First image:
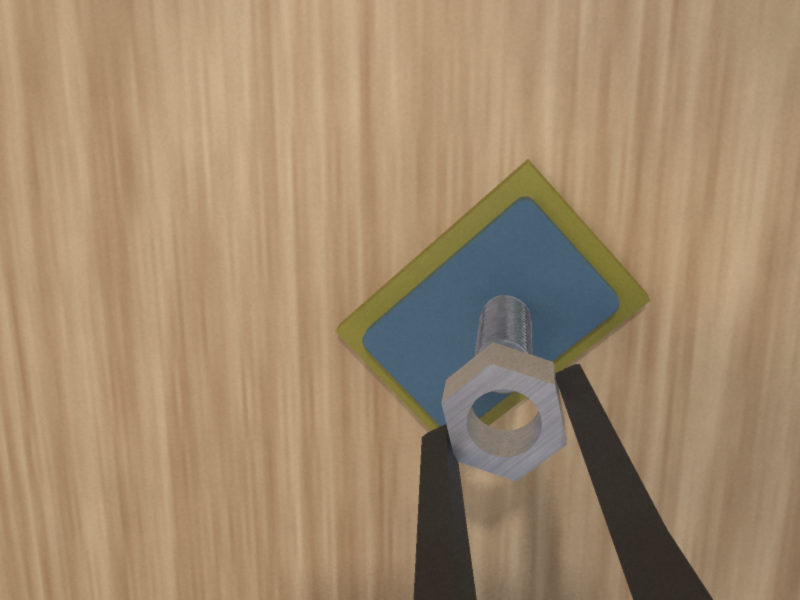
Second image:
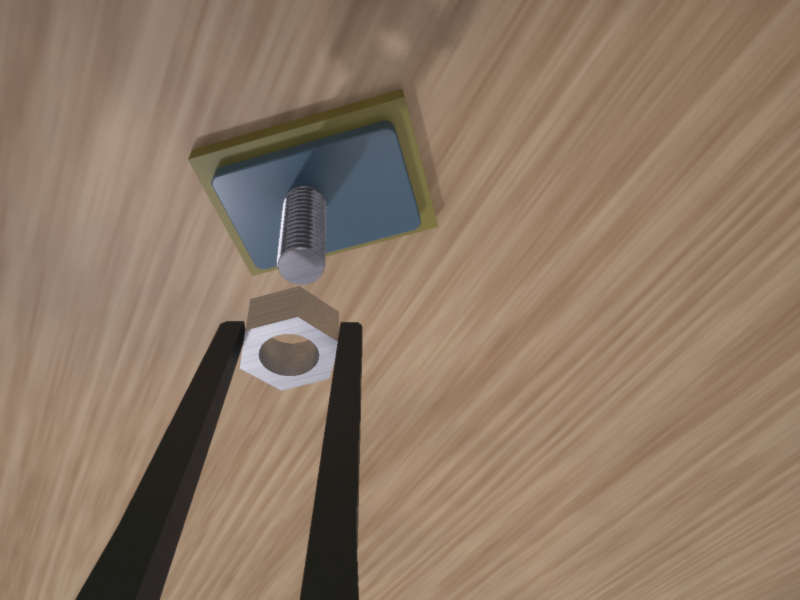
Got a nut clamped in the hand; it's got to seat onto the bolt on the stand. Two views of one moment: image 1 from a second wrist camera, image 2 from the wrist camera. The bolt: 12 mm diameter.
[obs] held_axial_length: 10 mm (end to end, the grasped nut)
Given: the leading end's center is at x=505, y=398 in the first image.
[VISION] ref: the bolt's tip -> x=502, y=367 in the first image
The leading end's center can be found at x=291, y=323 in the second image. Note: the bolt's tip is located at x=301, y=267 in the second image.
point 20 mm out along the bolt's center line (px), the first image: x=500, y=409
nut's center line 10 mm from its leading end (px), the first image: x=504, y=423
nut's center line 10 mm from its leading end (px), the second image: x=289, y=355
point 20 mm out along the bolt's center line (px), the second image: x=297, y=322
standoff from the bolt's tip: 18.9 mm
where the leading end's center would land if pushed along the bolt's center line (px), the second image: x=295, y=271
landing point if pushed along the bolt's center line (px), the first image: x=507, y=359

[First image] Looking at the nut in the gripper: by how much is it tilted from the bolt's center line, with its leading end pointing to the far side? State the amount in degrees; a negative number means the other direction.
0

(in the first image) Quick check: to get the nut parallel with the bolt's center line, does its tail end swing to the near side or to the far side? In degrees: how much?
0°

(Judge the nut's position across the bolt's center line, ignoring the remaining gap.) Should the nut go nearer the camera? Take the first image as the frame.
No

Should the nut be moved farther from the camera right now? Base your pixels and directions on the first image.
Yes

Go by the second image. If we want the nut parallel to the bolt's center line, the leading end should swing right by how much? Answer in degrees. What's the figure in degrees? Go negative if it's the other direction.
0

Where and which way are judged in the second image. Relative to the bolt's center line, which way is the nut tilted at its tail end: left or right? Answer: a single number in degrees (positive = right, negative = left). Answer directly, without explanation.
0
